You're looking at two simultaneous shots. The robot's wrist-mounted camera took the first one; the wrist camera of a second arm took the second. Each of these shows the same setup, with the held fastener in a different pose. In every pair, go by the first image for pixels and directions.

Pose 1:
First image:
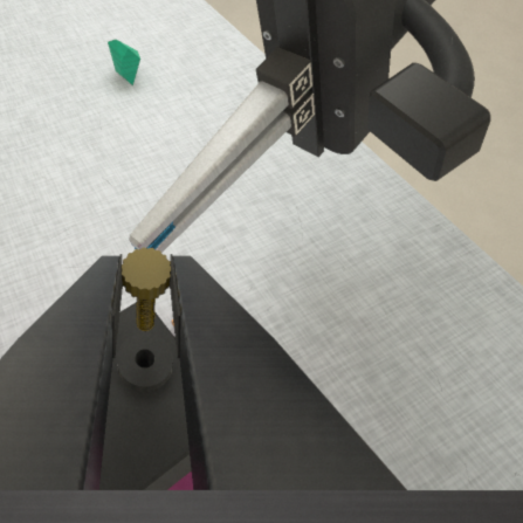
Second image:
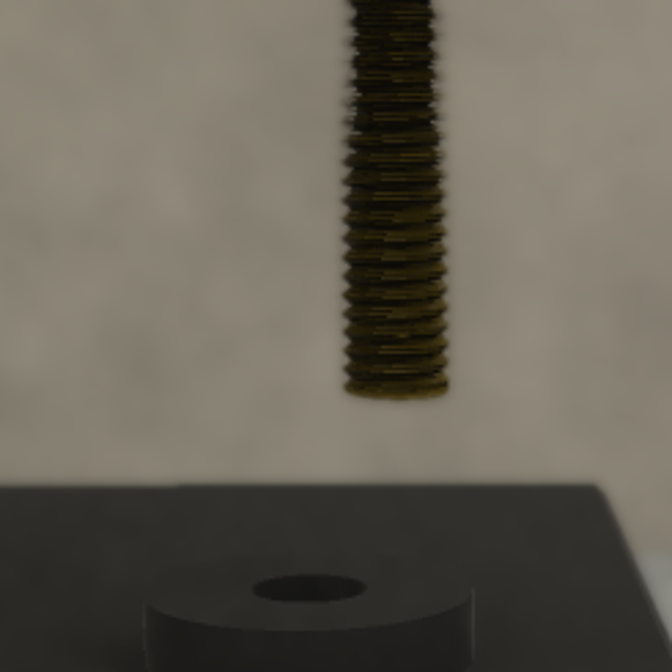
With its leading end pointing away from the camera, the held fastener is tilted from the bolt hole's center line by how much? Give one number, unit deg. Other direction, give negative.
-1
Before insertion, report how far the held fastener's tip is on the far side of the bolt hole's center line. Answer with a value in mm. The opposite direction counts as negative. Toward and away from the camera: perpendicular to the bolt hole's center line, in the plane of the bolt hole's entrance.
6.4
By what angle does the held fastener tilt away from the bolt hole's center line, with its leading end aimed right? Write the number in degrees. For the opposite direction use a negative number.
-1

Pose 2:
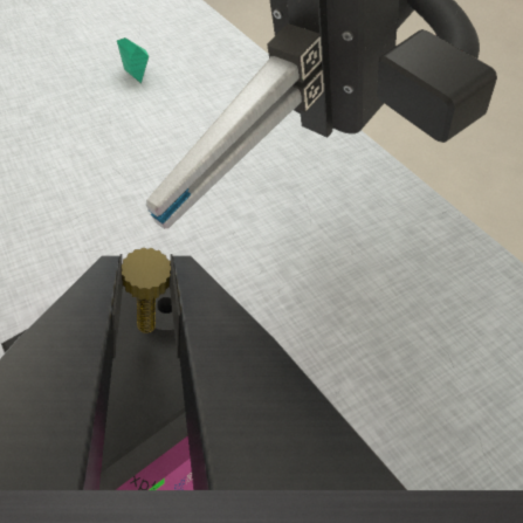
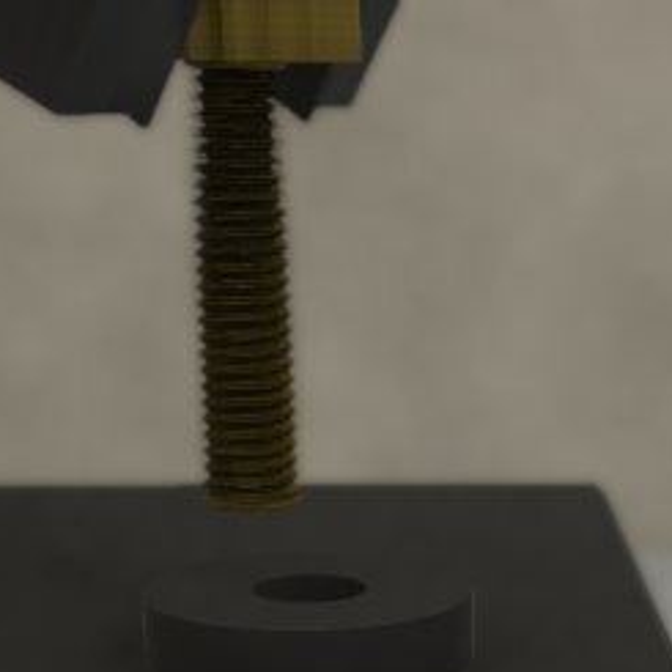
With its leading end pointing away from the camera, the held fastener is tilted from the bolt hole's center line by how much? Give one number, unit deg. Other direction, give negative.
0
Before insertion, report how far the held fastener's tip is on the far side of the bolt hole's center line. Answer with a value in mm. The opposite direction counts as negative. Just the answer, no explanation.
-9.4
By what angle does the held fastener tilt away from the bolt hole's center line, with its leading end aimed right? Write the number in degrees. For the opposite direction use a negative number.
0

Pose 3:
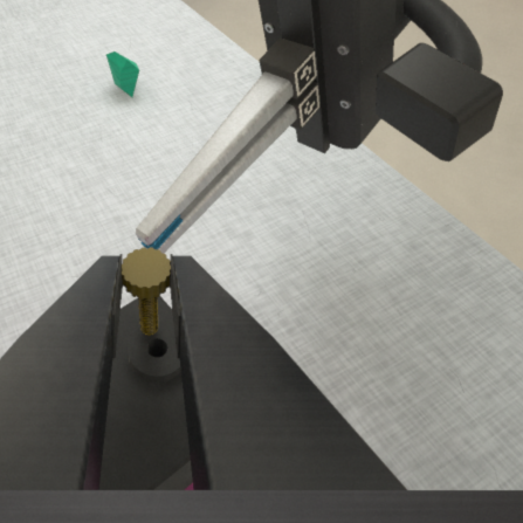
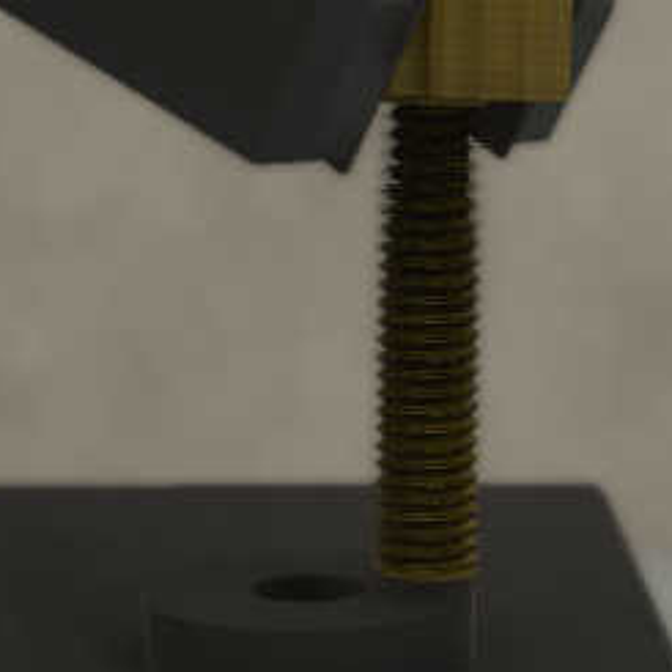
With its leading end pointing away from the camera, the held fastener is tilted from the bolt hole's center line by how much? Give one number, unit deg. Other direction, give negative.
-1
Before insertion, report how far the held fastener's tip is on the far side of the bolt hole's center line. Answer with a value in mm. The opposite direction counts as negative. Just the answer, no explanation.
6.4
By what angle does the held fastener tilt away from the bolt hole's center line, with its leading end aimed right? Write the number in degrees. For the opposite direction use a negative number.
1

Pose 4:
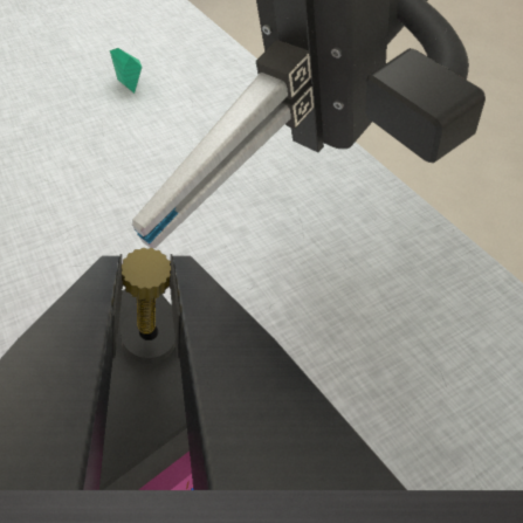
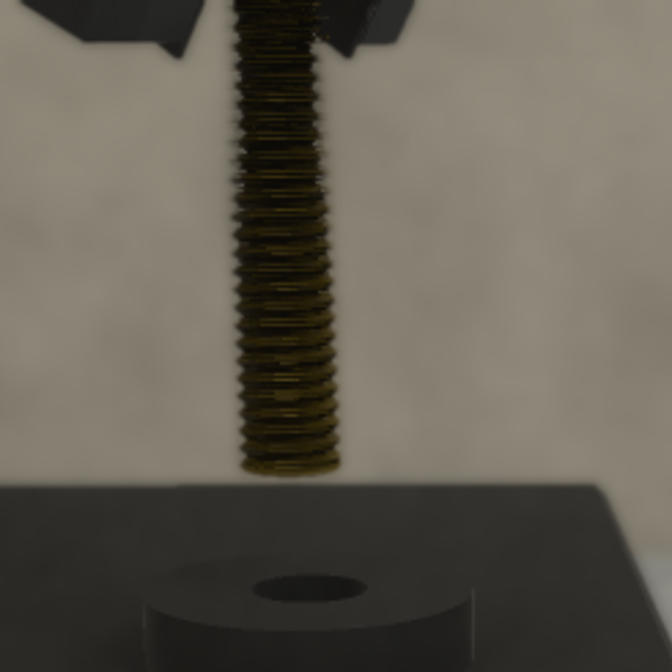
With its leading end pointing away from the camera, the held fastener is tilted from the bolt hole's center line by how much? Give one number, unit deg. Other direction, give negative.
0
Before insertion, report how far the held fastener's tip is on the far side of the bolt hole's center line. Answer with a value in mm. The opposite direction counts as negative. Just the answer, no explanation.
-1.6
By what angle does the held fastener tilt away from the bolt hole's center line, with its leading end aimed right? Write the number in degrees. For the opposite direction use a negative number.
0

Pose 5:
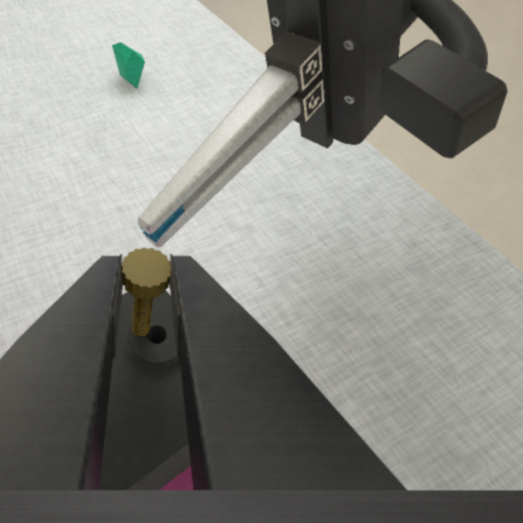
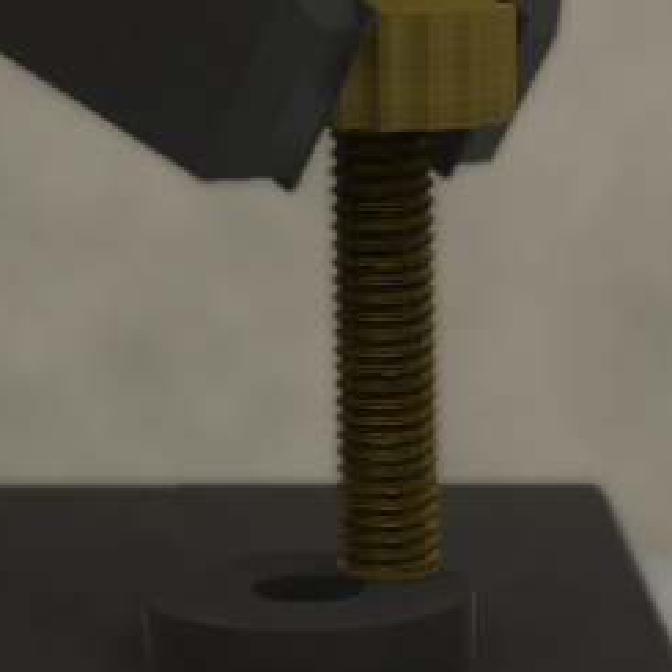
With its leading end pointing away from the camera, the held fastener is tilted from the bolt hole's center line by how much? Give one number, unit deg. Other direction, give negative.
-3
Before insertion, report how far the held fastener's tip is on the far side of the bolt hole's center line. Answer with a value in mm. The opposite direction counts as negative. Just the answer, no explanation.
1.9
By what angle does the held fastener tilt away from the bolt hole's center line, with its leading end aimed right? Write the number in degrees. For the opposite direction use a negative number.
-4
